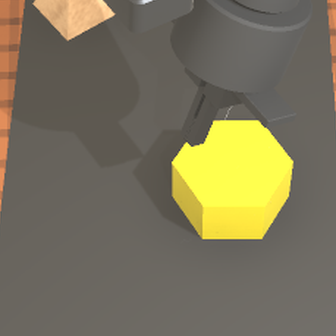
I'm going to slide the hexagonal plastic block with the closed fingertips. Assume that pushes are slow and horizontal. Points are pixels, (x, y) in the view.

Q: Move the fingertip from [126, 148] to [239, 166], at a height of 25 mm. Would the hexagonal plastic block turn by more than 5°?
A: Yes
